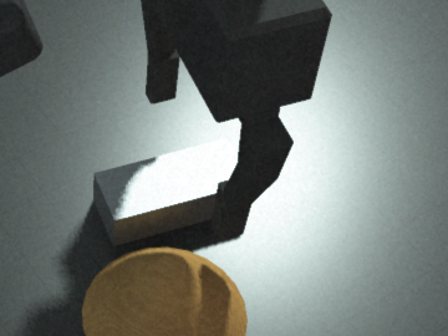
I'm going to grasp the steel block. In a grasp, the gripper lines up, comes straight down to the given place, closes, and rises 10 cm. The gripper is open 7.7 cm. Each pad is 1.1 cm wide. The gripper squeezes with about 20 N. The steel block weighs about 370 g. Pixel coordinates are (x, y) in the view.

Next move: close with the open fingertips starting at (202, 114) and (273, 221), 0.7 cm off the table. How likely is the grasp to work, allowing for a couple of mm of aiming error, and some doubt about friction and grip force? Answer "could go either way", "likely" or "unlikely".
could go either way
